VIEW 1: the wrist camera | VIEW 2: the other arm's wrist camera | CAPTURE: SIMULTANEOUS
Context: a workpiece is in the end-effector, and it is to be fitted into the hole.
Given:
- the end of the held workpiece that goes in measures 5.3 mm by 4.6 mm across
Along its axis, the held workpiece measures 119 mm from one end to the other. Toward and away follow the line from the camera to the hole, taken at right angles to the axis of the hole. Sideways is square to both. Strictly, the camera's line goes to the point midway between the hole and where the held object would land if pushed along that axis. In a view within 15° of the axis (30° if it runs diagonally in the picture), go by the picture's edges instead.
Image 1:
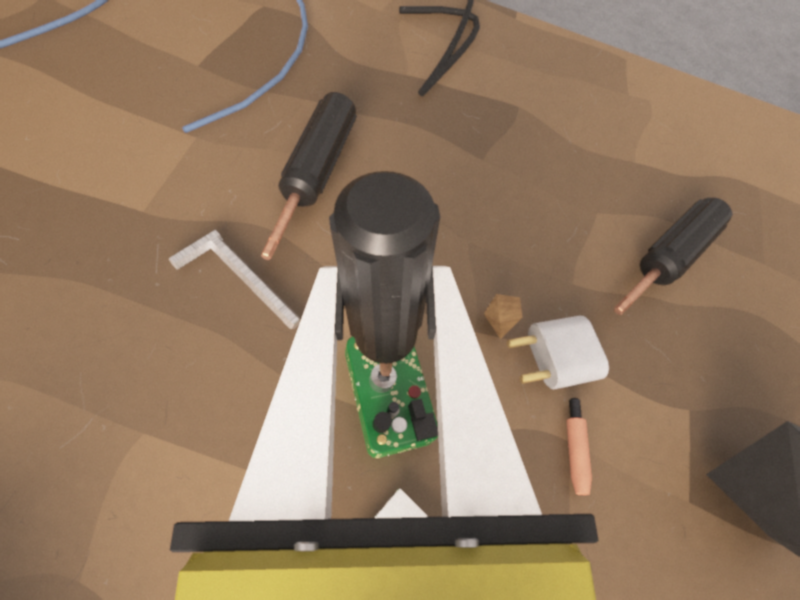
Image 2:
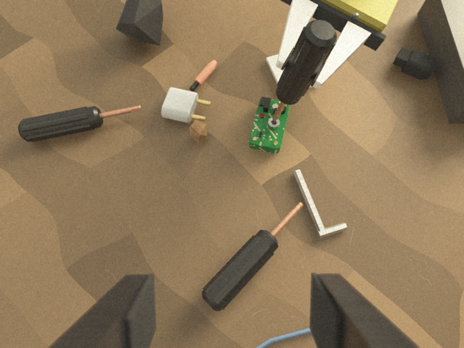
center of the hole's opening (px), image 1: [383, 375]
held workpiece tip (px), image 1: [385, 371]
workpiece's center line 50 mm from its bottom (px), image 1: [385, 327]
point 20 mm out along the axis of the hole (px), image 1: [391, 359]
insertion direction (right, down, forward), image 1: [-0.18, 0.46, 0.87]
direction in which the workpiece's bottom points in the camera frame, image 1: [-0.02, 0.43, 0.90]
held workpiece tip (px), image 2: [274, 118]
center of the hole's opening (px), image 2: [274, 122]
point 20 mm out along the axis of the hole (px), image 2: [276, 111]
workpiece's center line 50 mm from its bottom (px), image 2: [290, 89]
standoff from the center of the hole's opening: 6.0 mm
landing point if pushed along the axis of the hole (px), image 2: [274, 122]
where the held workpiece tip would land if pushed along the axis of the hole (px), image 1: [383, 375]

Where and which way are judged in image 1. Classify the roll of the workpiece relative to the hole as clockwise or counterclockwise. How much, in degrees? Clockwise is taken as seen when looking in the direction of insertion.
clockwise, 13.9°

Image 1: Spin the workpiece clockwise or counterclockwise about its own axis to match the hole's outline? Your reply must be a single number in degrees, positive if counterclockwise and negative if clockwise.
13.9

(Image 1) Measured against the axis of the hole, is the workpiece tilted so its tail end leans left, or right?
left

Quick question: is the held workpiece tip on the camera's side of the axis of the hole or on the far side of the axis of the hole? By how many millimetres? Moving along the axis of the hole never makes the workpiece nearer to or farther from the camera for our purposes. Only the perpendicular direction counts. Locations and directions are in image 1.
0.0 mm

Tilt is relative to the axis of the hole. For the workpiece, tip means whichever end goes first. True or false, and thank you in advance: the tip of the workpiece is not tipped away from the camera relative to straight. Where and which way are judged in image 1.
False

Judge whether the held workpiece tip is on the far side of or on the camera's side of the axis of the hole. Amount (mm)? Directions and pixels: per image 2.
0.0 mm
